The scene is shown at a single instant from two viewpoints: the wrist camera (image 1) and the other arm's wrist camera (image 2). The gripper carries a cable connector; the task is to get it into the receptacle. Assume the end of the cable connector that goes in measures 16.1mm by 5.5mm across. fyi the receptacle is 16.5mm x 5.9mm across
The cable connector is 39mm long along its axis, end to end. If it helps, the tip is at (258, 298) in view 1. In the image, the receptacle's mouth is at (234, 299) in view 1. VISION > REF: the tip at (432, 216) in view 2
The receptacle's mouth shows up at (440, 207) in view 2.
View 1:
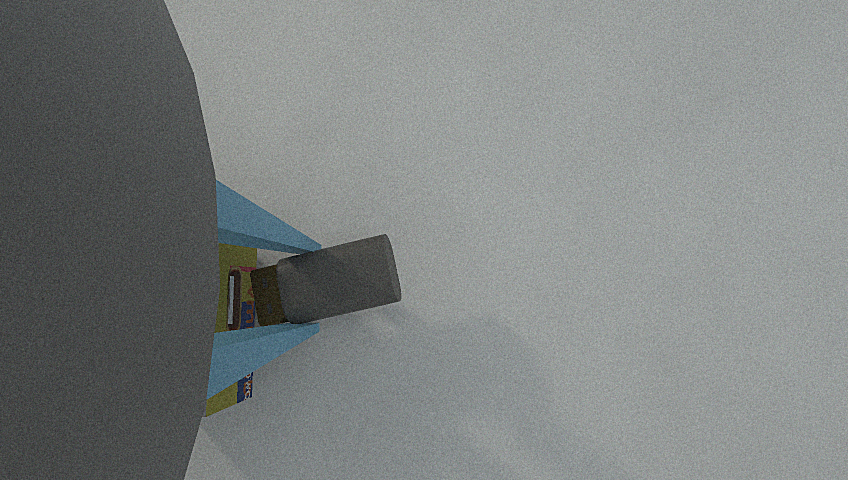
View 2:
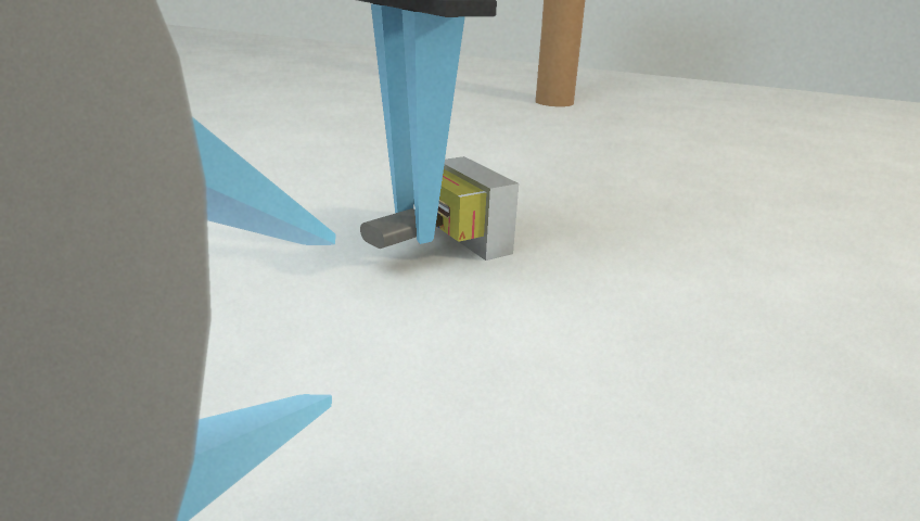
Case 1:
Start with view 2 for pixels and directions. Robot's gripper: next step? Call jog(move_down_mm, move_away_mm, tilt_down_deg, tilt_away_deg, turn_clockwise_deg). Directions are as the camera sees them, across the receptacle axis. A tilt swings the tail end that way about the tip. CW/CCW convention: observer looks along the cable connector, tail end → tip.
jog(-3.9, -1.4, -5, 12, 0)
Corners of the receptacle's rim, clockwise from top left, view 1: (230, 269), (240, 269), (238, 329), (227, 331)
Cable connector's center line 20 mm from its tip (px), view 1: (326, 282)
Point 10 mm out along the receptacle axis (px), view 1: (269, 300)
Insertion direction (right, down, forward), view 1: [-0.99, 0.01, 0.15]
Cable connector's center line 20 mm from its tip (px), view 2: (402, 226)
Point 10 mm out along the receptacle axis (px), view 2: (423, 210)
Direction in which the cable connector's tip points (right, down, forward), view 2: [0.71, -0.28, 0.65]
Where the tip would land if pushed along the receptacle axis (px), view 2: (441, 215)
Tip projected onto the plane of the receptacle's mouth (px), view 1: (241, 298)
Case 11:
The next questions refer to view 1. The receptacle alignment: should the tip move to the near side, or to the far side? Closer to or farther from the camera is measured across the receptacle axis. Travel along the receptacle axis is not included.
Near side
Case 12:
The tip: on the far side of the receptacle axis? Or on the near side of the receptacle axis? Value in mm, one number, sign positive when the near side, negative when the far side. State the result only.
-4.1
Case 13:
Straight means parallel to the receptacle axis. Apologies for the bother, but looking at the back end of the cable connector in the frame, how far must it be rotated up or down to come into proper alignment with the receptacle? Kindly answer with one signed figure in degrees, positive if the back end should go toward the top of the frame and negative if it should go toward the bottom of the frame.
-13°
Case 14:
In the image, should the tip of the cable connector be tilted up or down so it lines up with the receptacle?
up
